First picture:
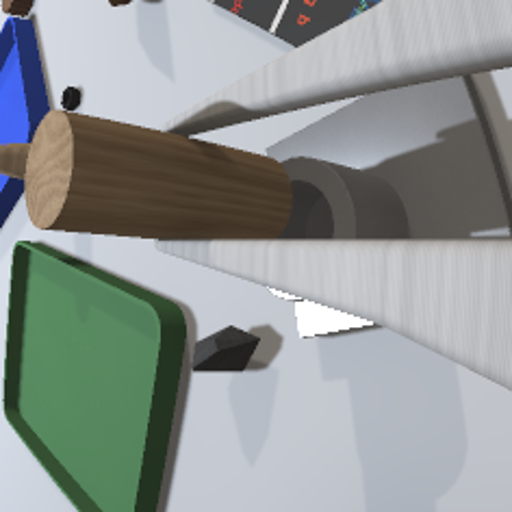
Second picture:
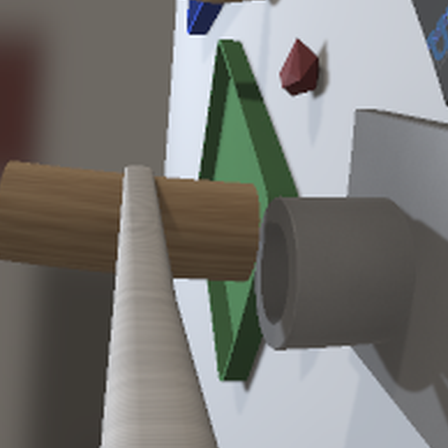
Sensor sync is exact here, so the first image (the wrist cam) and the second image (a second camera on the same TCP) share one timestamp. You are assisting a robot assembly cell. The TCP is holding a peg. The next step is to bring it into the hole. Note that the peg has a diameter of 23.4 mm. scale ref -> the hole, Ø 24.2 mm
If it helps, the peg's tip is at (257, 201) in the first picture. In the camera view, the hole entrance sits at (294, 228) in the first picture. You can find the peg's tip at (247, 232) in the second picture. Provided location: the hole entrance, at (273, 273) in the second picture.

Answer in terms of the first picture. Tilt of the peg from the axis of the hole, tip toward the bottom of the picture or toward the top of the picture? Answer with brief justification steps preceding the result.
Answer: Tip at (257, 201)
50 mm back along its center line: (78, 173)
If it were straight, that would be at (79, 182)
The difference has a component of 8.7 px toward the top of the picture
At about 5.04 px/mm, that's 8.7 / 5.04 = 1.7 mm
Its back end leans asin(1.7 / 50) = 2° that way, so its tip points toward the bottom of the picture
Final answer: Down
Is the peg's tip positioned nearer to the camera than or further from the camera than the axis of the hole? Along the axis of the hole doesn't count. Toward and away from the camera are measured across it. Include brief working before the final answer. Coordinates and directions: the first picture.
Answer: The first picture: tip at (257, 201), hole at (294, 228)
The second picture: tip at (247, 232), hole at (273, 273)
Let g be the gap along the axis, d the offset away from the first picture's camera, and s the offset downward in the first picture
s ≈ -5.7 mm
In the first picture it looks 10.0 mm out along the axis: 0.64 g + 0.77 d + 0.03 s = 10.0
In the second picture it looks 6.3 mm out along the axis: 0.96 g + 0.2 d + 0.19 s = 6.3
Solving: g = 6.0 mm, d = 8.2 mm
Final answer: Further
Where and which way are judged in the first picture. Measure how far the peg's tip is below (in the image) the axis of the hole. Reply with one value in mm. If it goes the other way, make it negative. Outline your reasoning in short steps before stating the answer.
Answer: Tip at (257, 201), hole at (294, 228)
Gap along the axis ≈ 5.9 mm
Pushed straight in, it lands at (273, 203)
Its miss has a component of 22.4 px toward the top of the picture
Scale that way ≈ 3.94 px/mm
Offset = 22.4 / 3.94 = 5.7 mm
Final answer: -5.7
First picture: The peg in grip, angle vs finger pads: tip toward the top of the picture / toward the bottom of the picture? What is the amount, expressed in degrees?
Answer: 2° down
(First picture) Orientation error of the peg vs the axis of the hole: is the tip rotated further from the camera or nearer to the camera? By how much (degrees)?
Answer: 1° nearer
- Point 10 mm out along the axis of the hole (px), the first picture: (268, 226)
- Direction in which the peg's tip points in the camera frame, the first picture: [0.86, 0.06, 0.51]
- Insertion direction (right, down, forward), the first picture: [0.85, 0.02, 0.53]
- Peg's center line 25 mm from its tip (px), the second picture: (141, 225)
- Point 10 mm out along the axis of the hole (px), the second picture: (231, 273)
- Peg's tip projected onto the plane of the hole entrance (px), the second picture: (271, 232)
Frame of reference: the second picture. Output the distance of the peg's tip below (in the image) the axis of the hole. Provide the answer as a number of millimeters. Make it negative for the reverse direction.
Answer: -9.7
